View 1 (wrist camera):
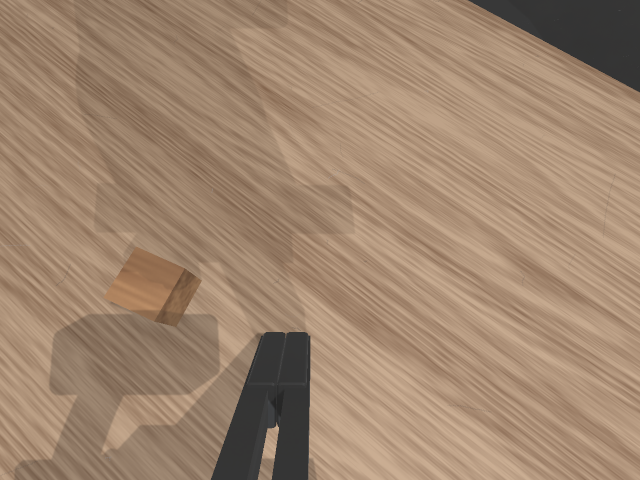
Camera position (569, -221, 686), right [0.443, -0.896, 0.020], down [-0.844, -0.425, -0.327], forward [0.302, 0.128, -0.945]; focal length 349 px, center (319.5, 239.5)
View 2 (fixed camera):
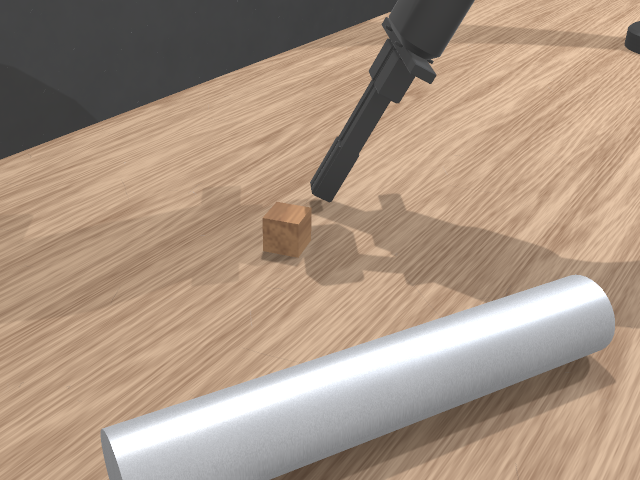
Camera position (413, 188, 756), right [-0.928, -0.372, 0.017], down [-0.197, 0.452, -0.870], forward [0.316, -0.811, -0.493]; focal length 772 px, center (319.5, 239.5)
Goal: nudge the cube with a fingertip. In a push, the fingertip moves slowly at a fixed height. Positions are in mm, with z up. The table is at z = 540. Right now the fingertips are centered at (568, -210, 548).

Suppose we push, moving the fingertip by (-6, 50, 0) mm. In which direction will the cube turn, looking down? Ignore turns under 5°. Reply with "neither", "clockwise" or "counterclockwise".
clockwise

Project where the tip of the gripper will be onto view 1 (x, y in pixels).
(166, 303)

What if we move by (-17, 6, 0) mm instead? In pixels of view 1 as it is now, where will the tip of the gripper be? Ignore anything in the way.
(249, 386)

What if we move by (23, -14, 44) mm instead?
(360, 288)

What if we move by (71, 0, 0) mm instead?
(363, 196)

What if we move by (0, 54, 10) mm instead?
(154, 280)
